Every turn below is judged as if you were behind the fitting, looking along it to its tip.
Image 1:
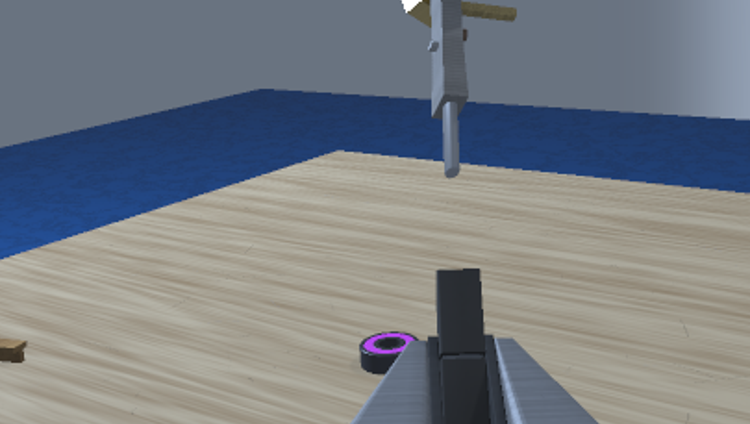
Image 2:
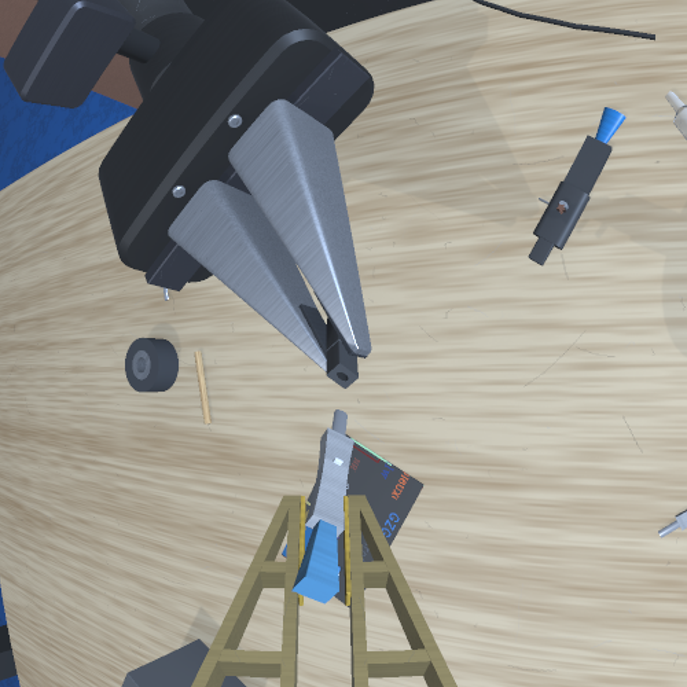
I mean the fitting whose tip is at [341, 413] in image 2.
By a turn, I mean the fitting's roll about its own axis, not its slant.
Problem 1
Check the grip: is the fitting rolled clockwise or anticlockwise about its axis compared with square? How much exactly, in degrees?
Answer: Clockwise, 28.2°
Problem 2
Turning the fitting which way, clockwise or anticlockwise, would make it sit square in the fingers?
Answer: Anticlockwise
